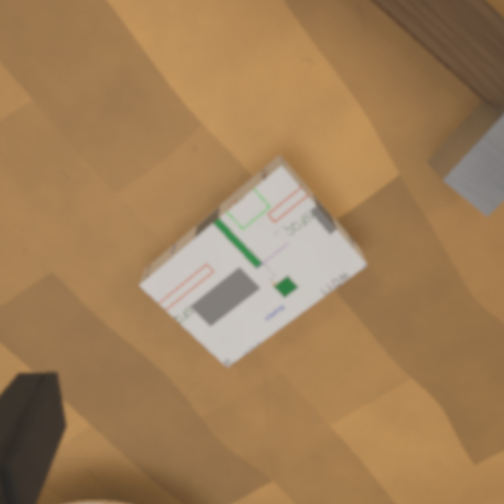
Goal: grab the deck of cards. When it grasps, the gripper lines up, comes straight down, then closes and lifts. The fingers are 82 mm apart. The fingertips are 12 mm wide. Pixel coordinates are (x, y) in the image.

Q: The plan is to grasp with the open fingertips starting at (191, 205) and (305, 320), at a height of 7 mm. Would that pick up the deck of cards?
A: Yes
